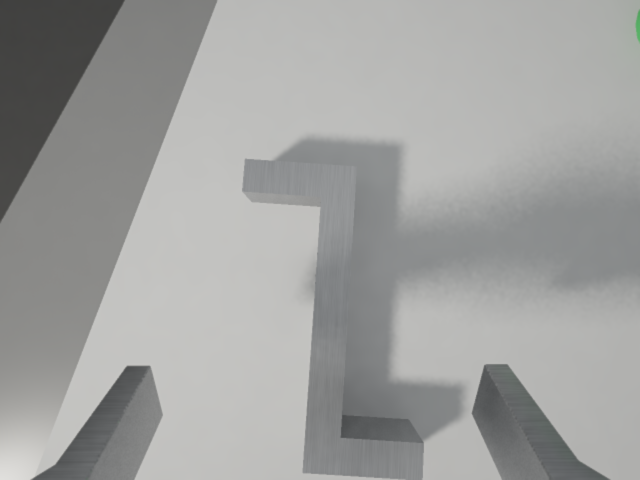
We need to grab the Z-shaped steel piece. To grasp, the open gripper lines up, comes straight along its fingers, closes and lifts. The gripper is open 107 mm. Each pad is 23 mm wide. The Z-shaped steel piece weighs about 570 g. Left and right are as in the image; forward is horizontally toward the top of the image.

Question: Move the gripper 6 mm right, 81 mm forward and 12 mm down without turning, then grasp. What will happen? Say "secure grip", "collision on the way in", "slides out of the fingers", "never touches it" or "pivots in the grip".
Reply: never touches it

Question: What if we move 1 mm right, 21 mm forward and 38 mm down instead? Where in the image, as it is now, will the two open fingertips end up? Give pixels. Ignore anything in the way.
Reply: (199, 315) and (440, 314)

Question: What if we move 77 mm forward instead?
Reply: (165, 165) and (469, 166)

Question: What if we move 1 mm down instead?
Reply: (158, 391) and (476, 389)

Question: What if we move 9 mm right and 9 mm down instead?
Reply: (194, 383) and (492, 382)
